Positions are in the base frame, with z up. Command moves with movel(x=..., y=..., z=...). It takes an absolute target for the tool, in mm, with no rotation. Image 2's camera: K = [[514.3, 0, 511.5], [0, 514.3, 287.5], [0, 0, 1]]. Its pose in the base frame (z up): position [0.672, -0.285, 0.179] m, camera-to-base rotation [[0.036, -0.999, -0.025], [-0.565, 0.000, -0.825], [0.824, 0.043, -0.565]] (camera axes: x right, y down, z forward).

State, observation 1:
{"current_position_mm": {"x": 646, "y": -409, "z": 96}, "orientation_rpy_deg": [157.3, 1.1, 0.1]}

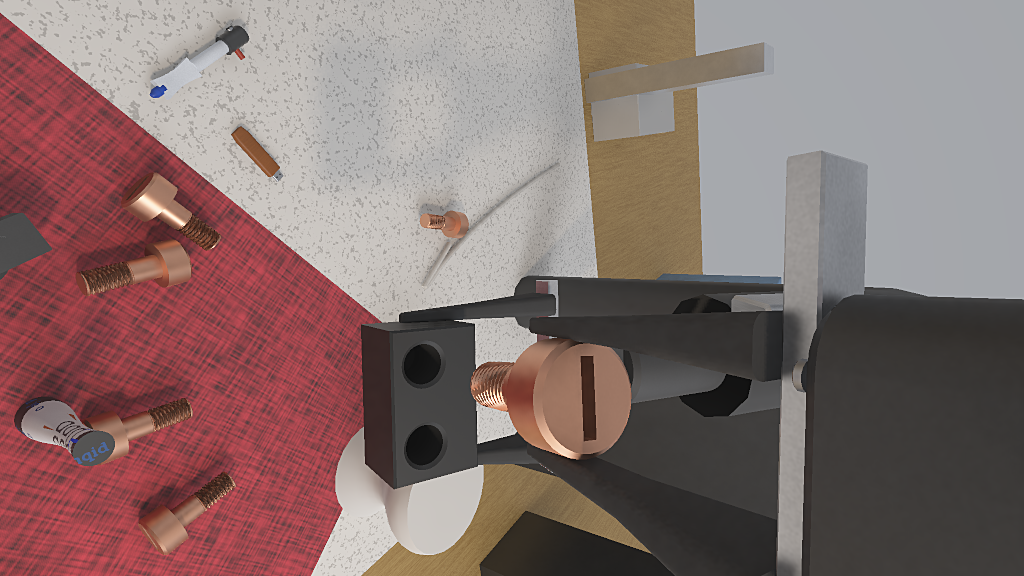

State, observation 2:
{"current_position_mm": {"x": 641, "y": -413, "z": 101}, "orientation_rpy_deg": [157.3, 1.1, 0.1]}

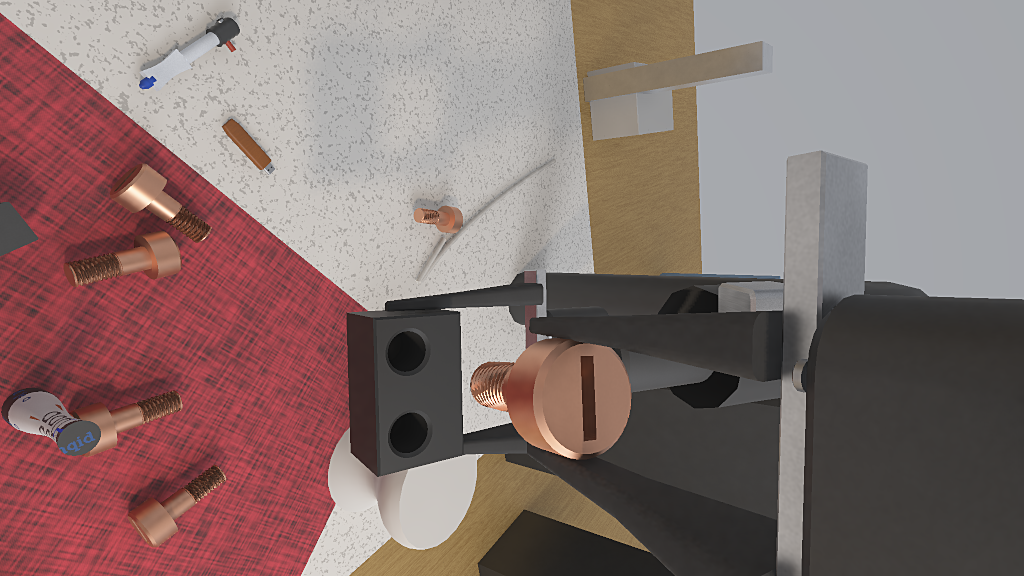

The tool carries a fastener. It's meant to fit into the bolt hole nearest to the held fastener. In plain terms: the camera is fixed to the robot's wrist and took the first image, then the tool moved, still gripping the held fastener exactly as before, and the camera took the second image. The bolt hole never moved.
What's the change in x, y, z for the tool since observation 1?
{"x": -5, "y": -4, "z": 5}

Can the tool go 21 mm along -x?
movel(x=620, y=-413, z=101)

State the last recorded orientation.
[157.3, 1.1, 0.1]
